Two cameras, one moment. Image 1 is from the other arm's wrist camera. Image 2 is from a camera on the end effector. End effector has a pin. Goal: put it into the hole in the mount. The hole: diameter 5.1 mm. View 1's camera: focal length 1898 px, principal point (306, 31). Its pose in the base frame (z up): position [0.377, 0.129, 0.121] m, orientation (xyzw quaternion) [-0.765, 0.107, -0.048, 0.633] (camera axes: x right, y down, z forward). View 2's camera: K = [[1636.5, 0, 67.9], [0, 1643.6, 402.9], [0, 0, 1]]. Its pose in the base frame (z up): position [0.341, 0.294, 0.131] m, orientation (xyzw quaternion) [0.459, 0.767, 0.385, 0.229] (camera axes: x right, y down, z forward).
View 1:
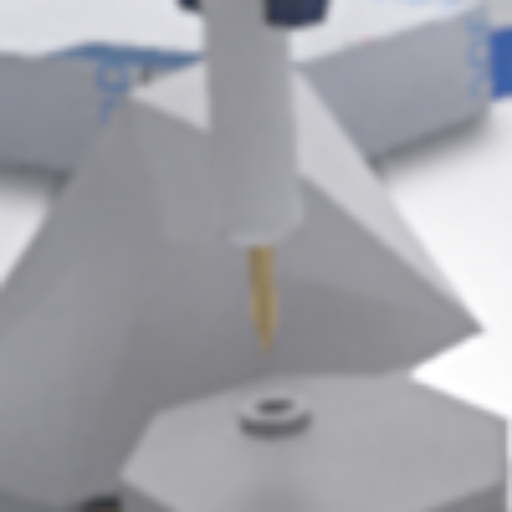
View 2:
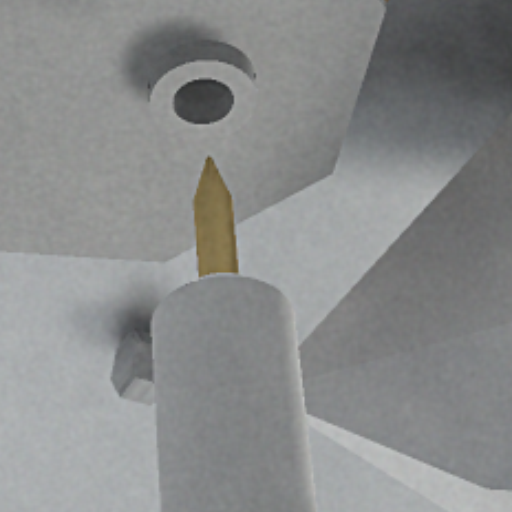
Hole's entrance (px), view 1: (274, 406)
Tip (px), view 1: (266, 352)
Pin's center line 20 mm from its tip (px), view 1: (256, 196)
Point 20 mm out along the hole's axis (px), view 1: (263, 252)
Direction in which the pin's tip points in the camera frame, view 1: [0.06, 0.98, 0.18]
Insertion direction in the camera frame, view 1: [0.06, 0.98, 0.19]
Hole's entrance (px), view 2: (203, 101)
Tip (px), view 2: (209, 158)
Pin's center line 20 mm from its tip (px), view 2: (225, 356)
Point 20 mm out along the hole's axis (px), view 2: (217, 284)
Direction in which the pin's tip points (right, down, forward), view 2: [-0.01, -0.81, 0.59]
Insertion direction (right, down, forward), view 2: [0.00, -0.80, 0.60]
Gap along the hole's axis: 7.2 mm
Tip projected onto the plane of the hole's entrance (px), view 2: (204, 96)
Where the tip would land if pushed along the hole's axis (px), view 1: (270, 407)

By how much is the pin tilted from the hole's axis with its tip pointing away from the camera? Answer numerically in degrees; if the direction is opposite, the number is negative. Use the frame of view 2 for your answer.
-1

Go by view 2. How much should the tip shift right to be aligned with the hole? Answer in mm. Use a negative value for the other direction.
-0.1
